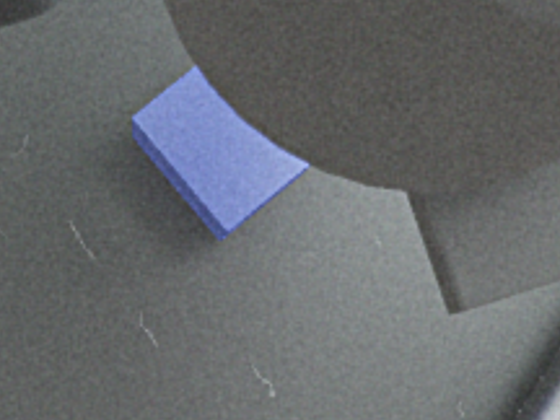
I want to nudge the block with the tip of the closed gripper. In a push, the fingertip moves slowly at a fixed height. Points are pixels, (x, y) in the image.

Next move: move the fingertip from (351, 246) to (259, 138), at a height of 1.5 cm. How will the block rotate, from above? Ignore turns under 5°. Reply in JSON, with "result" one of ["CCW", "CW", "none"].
{"result": "CCW"}
